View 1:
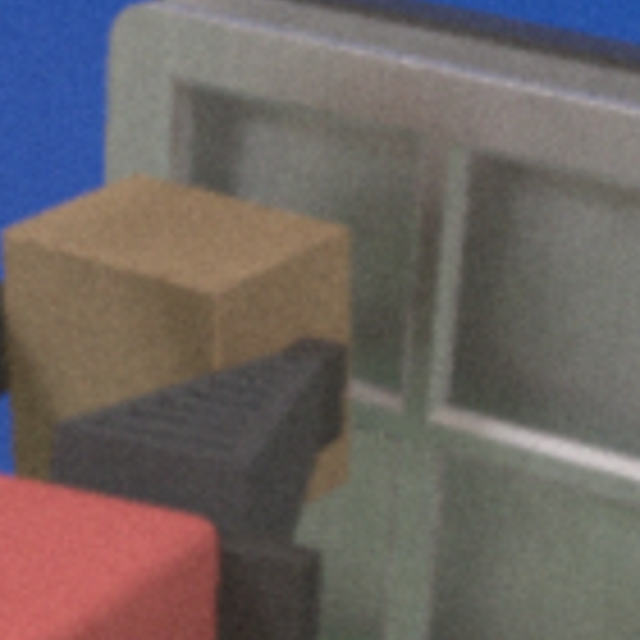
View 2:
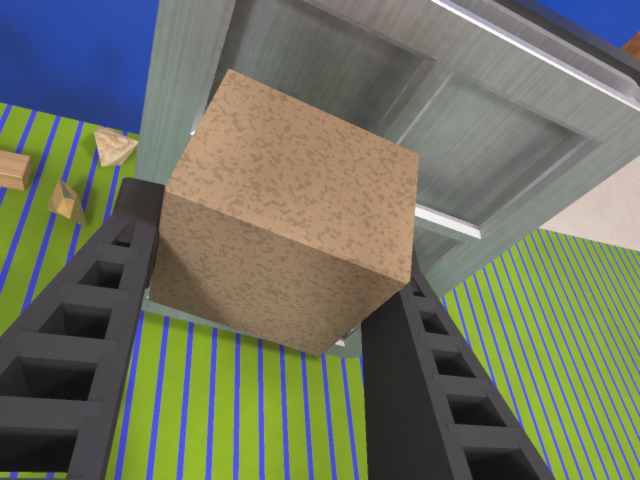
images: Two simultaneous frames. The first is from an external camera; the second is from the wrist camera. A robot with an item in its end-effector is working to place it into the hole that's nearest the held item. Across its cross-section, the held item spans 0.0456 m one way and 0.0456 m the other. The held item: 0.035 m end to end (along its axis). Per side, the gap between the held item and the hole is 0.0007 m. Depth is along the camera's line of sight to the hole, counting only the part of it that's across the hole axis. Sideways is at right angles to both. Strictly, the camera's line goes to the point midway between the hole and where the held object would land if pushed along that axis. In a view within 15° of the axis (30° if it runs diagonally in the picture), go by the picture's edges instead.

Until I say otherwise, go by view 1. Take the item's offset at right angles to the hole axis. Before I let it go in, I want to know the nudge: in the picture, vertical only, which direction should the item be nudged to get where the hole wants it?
Up
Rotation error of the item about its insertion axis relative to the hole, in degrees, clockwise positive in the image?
-2
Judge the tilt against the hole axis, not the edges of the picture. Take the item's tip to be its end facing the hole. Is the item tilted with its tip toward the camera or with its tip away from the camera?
It's tilted 7° with its tip toward the camera.
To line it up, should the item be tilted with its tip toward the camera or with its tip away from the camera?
Tilt it 7° with its tip away from the camera.
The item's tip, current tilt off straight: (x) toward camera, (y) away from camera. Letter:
x
